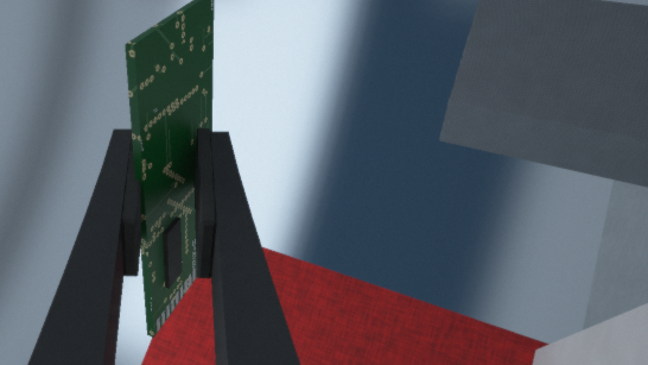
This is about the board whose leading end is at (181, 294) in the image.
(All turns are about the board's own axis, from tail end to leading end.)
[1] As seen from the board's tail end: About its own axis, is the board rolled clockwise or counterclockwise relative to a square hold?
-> clockwise
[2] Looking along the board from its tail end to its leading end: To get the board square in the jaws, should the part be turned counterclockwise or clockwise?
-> counterclockwise
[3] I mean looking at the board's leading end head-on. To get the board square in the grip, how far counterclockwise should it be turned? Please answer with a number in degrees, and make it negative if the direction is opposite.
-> -28
